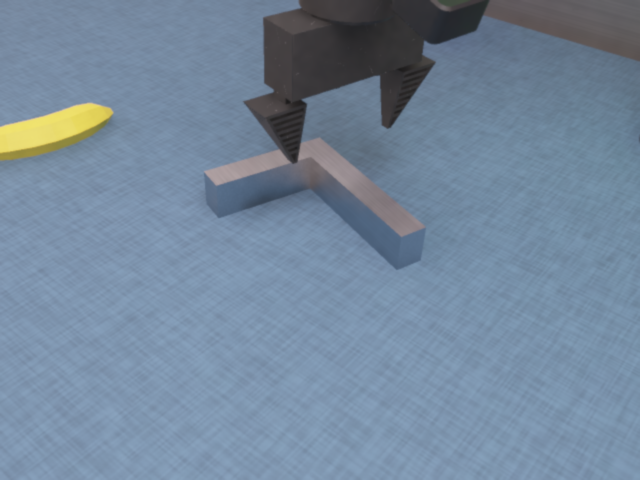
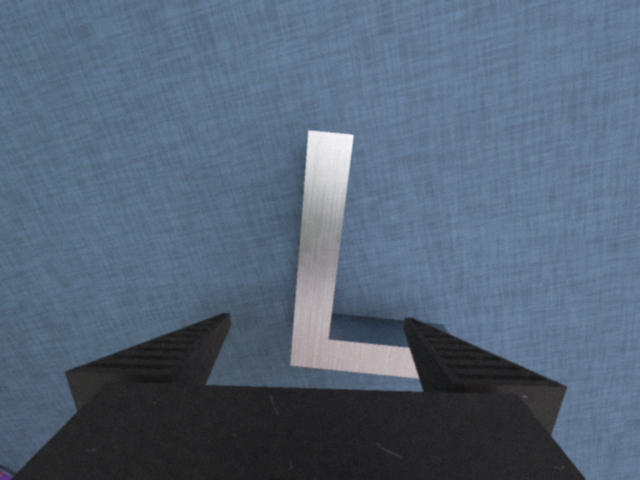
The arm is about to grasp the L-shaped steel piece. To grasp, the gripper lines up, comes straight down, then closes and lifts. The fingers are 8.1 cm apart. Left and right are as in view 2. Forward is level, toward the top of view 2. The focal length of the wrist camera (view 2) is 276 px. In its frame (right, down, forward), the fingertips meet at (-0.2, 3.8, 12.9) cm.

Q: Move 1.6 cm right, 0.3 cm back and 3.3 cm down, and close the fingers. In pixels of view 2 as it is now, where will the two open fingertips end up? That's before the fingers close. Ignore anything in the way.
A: (276, 291) and (415, 294)

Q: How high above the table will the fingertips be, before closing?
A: 1.9 cm

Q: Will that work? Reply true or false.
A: true

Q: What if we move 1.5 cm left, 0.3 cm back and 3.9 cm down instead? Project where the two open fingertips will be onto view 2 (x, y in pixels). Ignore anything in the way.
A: (229, 287) and (362, 289)

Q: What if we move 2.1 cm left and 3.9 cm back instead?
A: (197, 384) and (356, 389)
